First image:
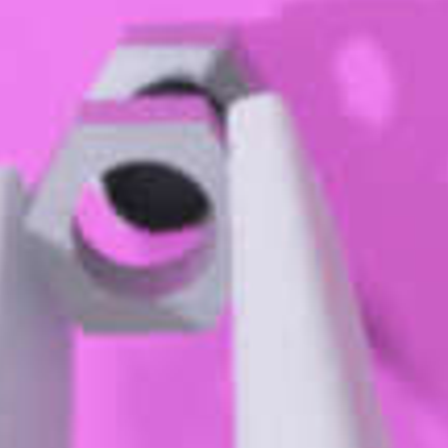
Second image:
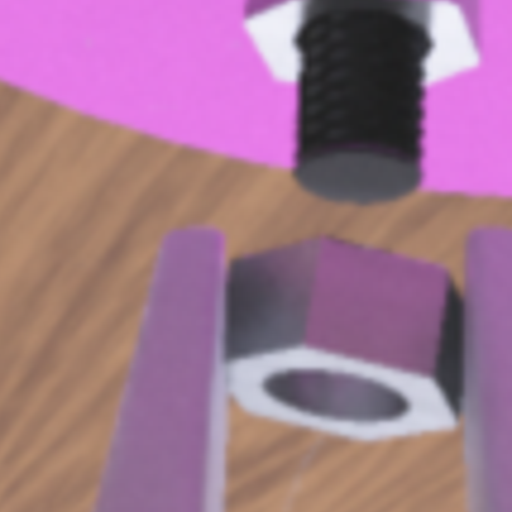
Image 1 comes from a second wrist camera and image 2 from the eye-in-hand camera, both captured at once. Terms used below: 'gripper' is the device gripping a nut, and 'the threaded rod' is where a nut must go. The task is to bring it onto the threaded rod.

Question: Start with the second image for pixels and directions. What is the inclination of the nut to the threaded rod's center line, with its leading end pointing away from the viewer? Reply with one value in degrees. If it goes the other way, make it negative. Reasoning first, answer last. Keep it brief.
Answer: If it were straight, the nut would be seen about 68° from end-on
It's seen about 68° from end-on
Its tail end leans 68 - 68 = 0°
Answer: 0

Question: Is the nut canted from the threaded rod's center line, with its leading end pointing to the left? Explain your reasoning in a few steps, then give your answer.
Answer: Leading end at (354, 285)
10 mm back along its center line: (327, 449)
If it were straight, that would be at (347, 451)
The difference has a component of 20.7 px to the left
At about 17.86 px/mm, that's 20.7 / 17.86 = 1.2 mm
Its tail end leans asin(1.2 / 10) = 7° that way, so its leading end points to the right
Answer: No

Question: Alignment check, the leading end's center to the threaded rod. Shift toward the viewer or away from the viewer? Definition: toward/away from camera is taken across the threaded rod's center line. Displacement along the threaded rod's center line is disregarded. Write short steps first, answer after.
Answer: The second image: leading end at (354, 285), threaded rod at (358, 179)
The first image: leading end at (144, 198), threaded rod at (159, 179)
Let g be the gap along the axis, d the offset away from the second image's camera, and s the offset to the right in the second image
s ≈ 0.0 mm
In the second image it looks 6.1 mm out along the axis: 0.91 g + 0.42 d = 6.1
In the first image it looks 1.4 mm out along the axis: 0.32 g - 0.78 d + 0.54 s = 1.4
Solving: g = 6.3 mm, d = 0.8 mm
Answer: Toward
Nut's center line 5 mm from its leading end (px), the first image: (144, 221)
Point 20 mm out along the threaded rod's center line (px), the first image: (122, 287)
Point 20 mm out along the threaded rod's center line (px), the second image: (345, 509)
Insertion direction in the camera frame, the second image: [0.04, -0.92, 0.40]
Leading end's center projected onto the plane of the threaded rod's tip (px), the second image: (358, 185)
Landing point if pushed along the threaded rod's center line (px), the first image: (155, 167)

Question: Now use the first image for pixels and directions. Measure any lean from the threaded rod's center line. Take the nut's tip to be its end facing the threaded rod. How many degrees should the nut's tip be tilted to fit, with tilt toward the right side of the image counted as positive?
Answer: 5°

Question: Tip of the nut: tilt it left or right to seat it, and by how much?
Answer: Right by 5°
